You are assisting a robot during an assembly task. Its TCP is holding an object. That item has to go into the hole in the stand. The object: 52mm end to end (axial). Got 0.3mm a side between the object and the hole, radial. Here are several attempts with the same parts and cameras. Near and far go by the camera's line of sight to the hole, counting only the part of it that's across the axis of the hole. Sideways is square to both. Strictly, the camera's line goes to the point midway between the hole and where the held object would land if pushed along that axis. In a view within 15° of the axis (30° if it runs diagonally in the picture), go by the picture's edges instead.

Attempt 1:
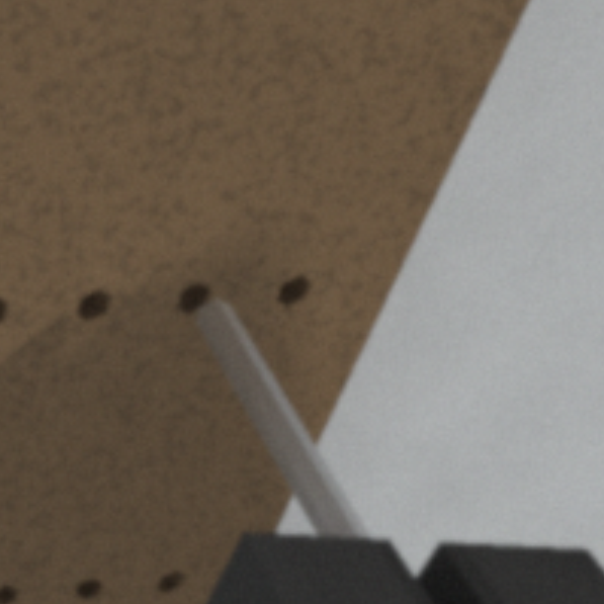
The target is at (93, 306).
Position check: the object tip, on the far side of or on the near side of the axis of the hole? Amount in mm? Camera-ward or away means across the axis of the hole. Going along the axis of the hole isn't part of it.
near side, 1.8 mm
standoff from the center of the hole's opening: 15.3 mm

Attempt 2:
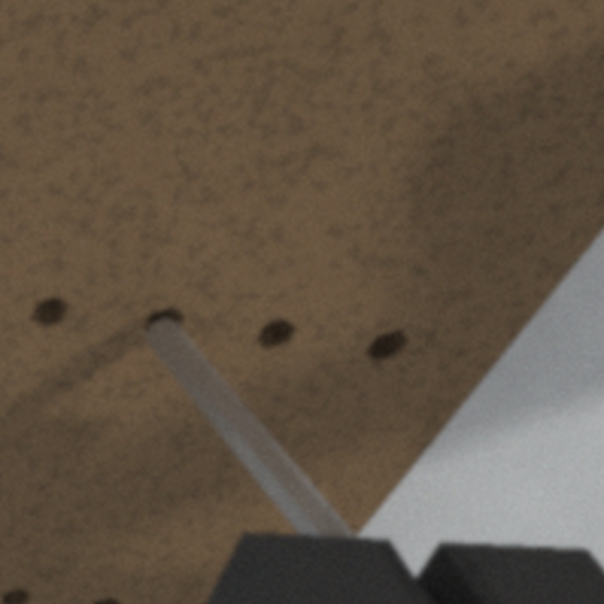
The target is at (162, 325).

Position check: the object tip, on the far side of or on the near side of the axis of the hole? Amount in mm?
near side, 1.1 mm
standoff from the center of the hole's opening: 2.0 mm

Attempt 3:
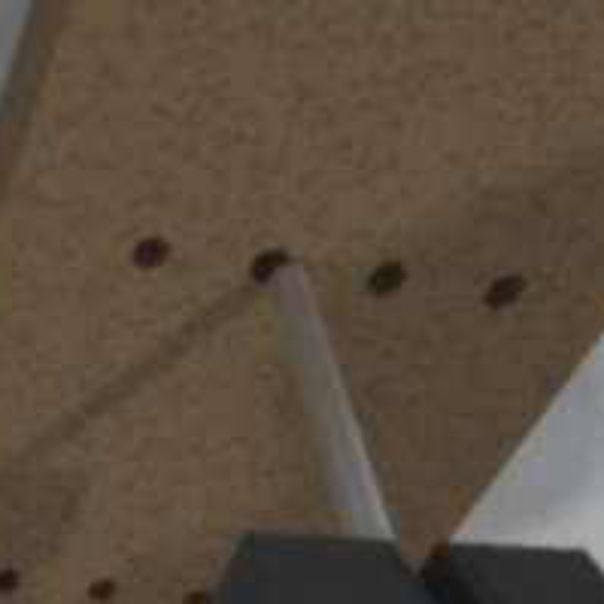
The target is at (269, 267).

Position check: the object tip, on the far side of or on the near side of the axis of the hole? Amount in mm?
far side, 0.9 mm
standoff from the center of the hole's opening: 1.6 mm

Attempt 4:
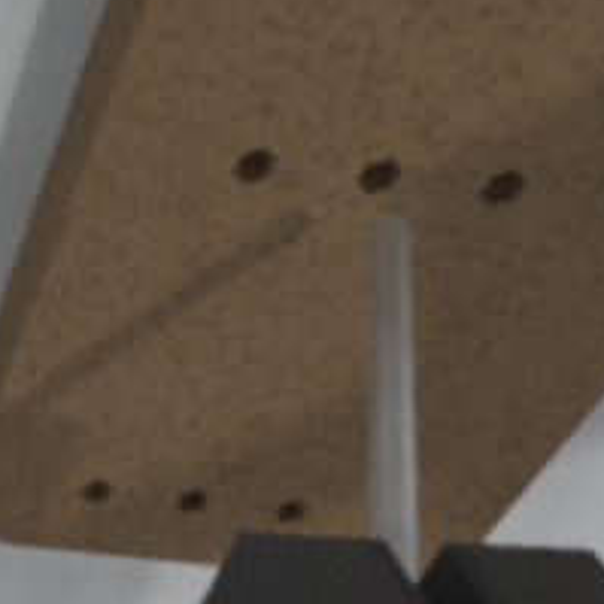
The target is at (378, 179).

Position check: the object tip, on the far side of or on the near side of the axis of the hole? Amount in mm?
near side, 0.9 mm
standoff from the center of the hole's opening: 8.7 mm

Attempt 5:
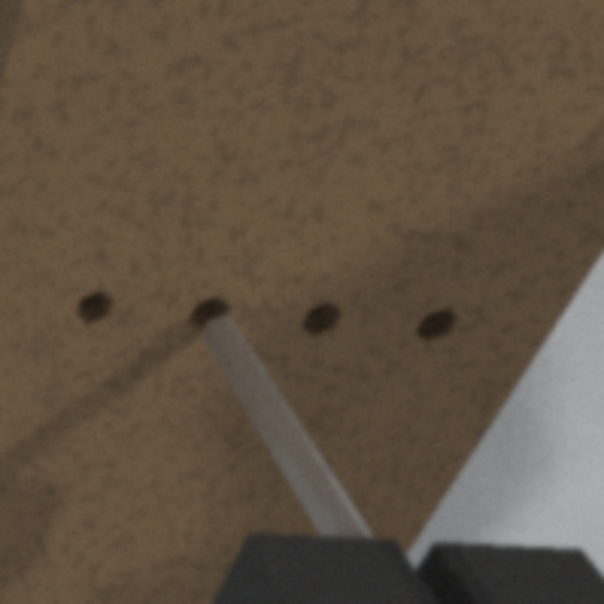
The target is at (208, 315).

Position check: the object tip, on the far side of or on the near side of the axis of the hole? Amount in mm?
0.0 mm
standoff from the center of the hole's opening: 2.8 mm

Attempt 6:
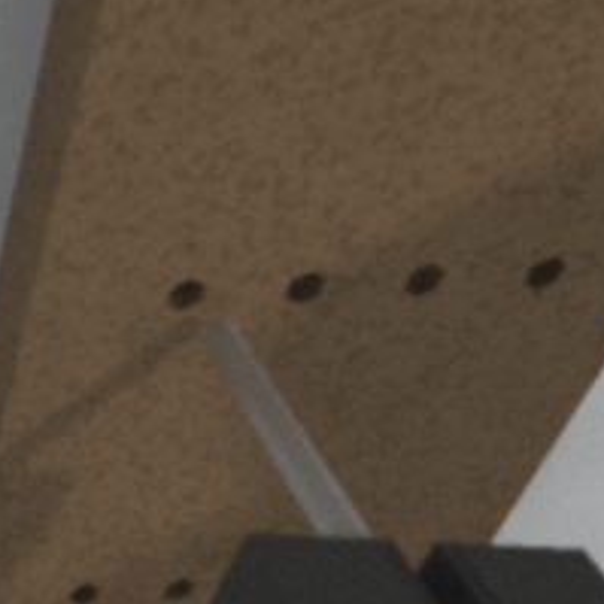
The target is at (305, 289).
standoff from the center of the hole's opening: 3.0 mm

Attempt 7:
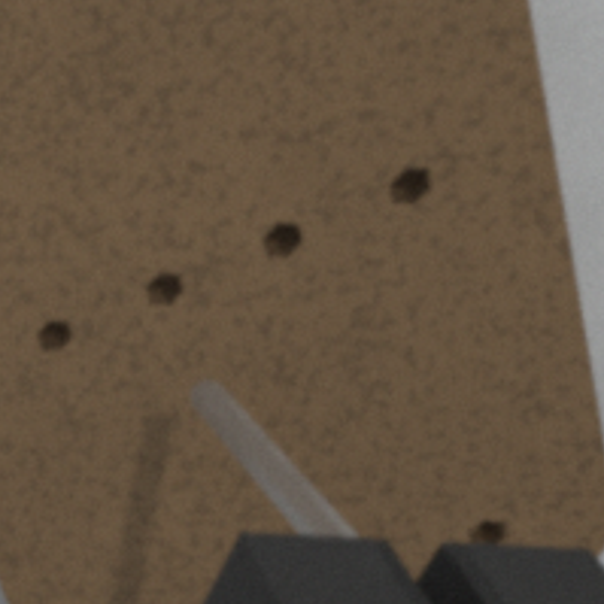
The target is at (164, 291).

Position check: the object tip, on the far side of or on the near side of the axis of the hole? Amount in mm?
far side, 8.4 mm
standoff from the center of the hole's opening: 10.7 mm

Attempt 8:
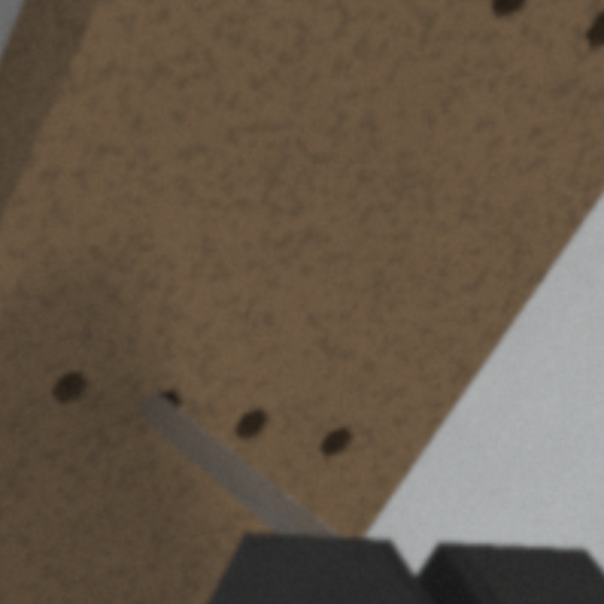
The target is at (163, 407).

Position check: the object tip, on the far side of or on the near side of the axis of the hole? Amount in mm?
near side, 1.6 mm
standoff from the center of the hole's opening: 0.3 mm
